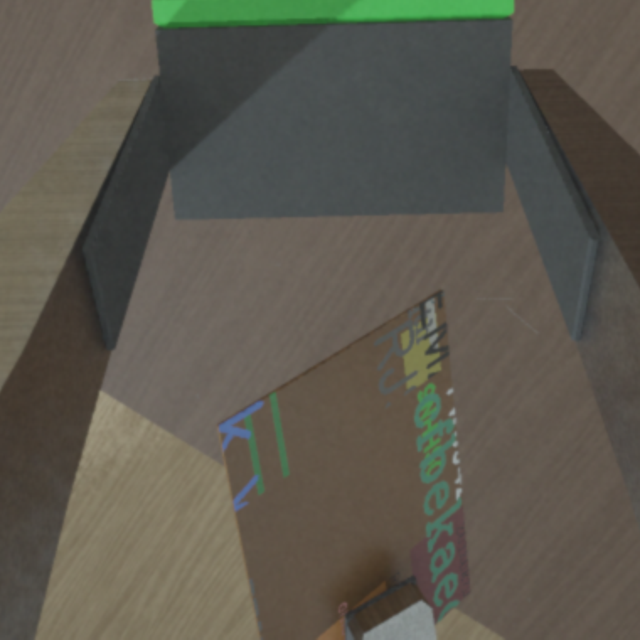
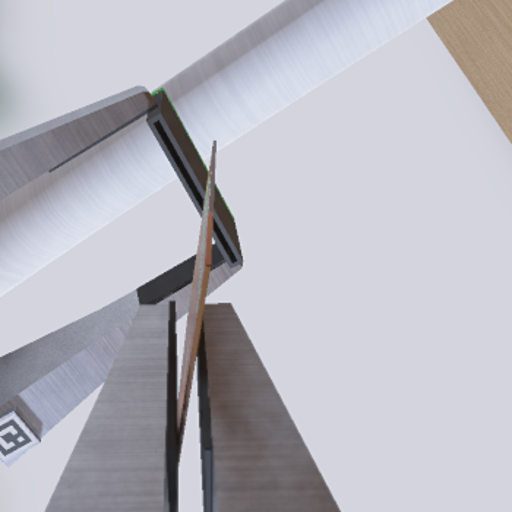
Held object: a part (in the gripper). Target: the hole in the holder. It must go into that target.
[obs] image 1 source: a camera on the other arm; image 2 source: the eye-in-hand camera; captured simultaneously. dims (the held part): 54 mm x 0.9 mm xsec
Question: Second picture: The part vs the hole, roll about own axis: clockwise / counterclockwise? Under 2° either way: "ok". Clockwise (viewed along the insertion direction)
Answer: clockwise
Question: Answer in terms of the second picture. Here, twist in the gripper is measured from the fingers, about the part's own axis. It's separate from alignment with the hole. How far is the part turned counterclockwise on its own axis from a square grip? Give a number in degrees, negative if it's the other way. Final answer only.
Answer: -9
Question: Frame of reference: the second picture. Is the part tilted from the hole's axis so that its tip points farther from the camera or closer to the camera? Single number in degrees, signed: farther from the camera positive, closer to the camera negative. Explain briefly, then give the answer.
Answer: Tip at (200, 235)
50 mm back along its center line: (193, 315)
If it were straight, that would be at (209, 329)
The difference has a component of 14.4 px closer to the camera
At about 3.97 px/mm, that's 14.4 / 3.97 = 3.6 mm
Its tail end leans asin(3.6 / 50) = 4° that way, so its tip points farther from the camera
=> 4
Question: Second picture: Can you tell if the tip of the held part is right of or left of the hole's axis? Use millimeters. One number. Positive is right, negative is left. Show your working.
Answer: Tip at (200, 235), hole at (197, 195)
Gap along the axis ≈ 31.0 mm
Pushed straight in, it lands at (197, 196)
Its miss has a component of 0.2 px left
Scale that way ≈ 3.06 px/mm
Offset = 0.2 / 3.06 = 0.1 mm
=> -0.1
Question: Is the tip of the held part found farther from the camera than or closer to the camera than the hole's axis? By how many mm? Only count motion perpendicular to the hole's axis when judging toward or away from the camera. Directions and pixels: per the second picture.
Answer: farther, 0.3 mm
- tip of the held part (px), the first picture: (341, 350)
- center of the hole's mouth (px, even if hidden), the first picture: (338, 208)
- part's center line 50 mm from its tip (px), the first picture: (368, 548)
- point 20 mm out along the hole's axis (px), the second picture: (199, 219)
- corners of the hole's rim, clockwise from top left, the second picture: (153, 124), (159, 120), (237, 260), (232, 263)
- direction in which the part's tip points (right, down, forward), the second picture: [0.07, -0.43, 0.90]
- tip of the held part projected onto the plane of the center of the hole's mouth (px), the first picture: (337, 209)
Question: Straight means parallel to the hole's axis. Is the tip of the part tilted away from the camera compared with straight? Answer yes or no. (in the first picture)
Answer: yes
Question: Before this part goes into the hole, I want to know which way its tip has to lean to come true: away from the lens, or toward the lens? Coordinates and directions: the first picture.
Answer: Toward the lens
